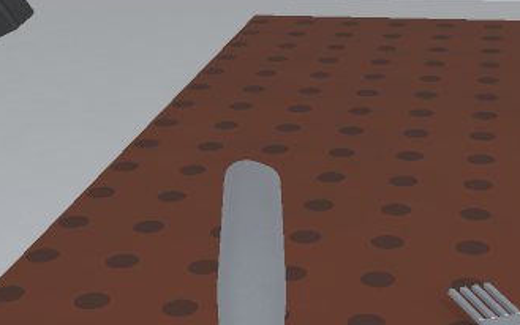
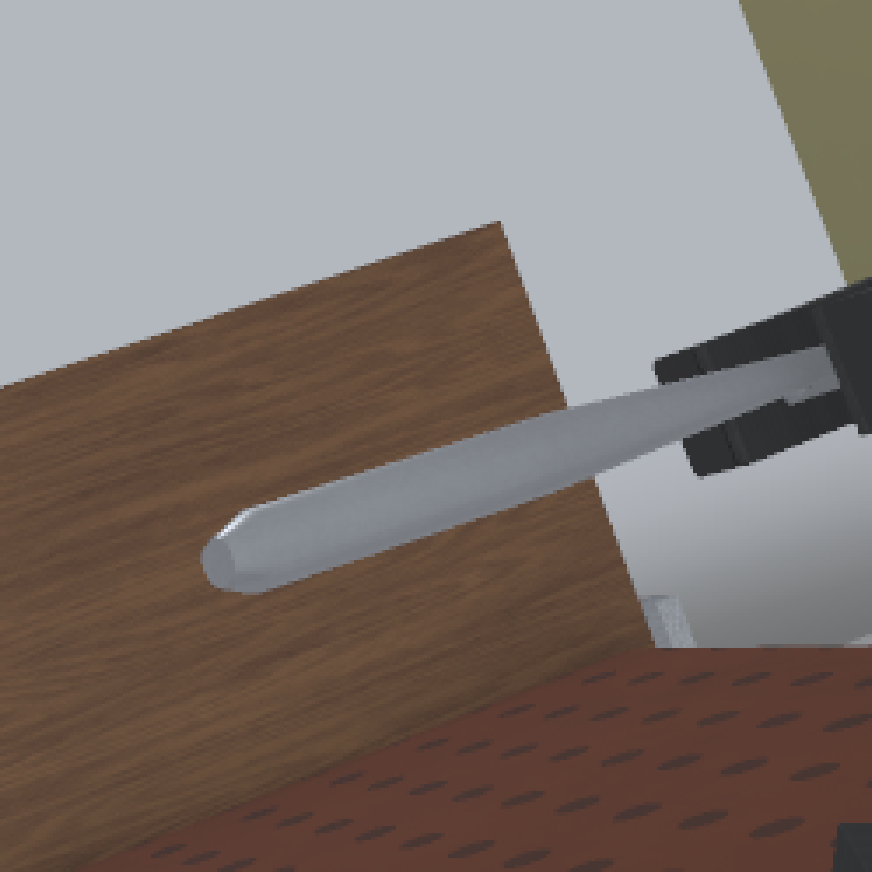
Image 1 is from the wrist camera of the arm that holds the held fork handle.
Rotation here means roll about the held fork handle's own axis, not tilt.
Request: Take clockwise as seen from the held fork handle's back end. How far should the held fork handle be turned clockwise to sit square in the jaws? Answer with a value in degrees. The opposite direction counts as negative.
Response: -17

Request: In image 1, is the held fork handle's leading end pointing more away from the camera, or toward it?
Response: Away

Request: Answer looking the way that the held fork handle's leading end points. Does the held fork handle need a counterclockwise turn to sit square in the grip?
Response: Yes

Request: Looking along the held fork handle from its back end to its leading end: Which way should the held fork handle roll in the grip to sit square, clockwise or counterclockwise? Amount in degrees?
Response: 17° counterclockwise

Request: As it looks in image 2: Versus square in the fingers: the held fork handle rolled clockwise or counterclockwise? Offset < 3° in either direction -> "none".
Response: Counterclockwise
